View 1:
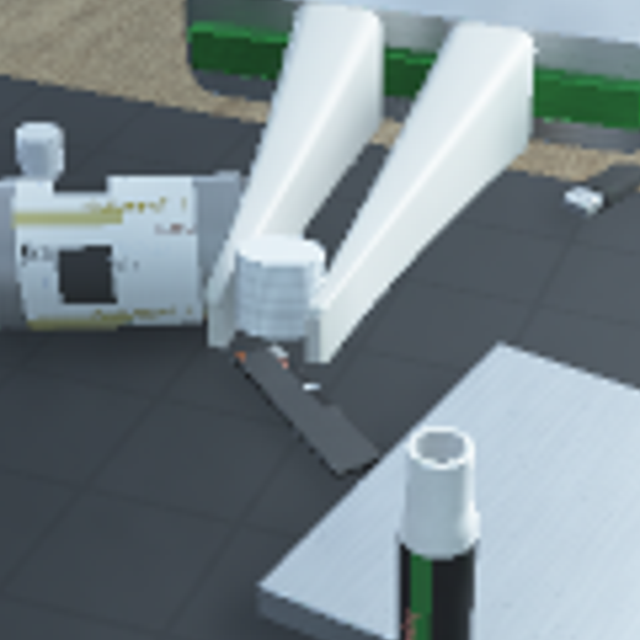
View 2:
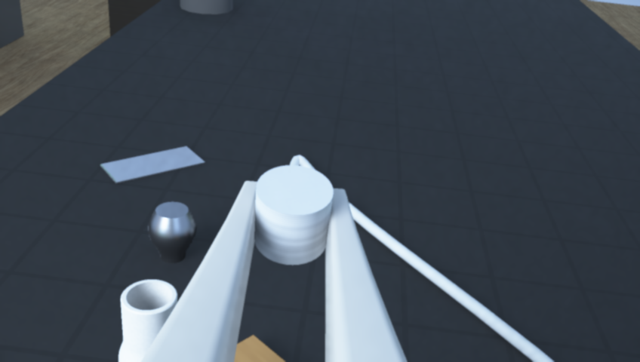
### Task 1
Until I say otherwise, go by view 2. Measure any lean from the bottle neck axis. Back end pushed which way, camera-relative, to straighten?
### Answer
Away from the camera.
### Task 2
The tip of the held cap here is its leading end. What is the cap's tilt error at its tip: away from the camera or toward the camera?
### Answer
The tip is off by 11° away from the camera.
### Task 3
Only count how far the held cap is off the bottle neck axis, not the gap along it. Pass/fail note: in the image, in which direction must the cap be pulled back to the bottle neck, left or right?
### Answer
Left
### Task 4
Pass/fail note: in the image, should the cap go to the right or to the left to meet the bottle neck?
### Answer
To the left
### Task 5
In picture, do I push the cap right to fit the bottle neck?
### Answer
No
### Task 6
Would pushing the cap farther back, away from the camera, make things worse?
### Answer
No
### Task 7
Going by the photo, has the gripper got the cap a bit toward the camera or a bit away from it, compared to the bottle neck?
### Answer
A bit toward the camera, 6.8 mm.
